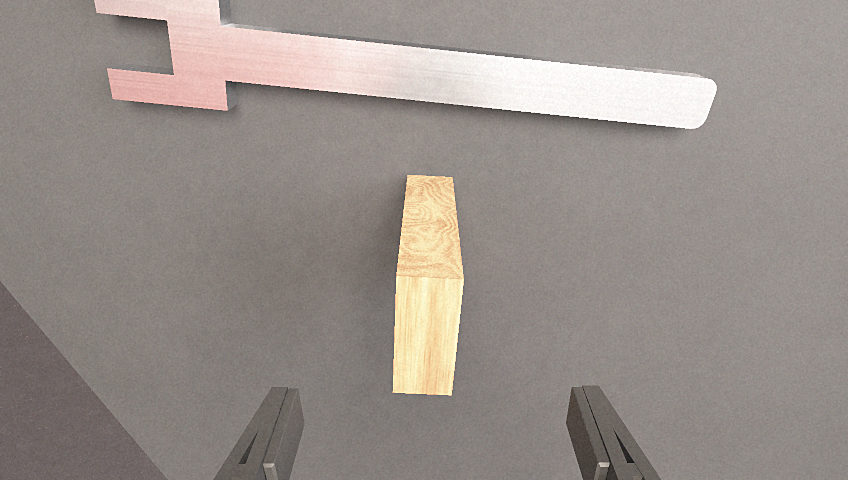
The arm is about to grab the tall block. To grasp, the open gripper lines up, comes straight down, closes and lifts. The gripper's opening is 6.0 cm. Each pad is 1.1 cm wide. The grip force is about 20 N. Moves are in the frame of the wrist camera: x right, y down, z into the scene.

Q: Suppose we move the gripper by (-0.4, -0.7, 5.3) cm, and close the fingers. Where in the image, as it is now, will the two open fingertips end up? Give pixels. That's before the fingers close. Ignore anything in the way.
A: (328, 333) and (509, 331)

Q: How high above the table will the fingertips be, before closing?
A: 8.0 cm

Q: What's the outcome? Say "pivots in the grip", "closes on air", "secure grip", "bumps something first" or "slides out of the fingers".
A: secure grip

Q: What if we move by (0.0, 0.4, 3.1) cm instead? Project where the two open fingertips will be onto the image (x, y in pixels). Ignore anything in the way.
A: (328, 384) and (537, 383)

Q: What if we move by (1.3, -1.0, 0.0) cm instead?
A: (358, 363) and (625, 361)

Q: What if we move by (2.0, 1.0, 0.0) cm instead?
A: (391, 450) and (658, 449)

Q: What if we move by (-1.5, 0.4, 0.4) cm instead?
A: (240, 418) and (496, 417)

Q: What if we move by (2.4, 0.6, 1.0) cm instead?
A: (407, 417) and (652, 416)

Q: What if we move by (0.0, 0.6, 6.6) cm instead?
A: (346, 363) and (515, 362)

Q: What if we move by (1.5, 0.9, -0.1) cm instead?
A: (366, 445) and (634, 444)
